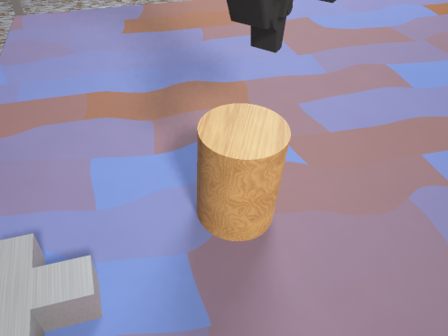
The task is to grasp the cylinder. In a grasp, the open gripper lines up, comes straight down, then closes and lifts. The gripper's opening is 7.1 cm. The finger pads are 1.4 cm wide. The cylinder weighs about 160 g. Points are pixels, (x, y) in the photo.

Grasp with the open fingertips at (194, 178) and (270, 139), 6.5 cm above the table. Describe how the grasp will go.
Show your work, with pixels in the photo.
Way in: a finger hits the cylinder at (268, 113).
Answer: A finger hits the cylinder on the way in.
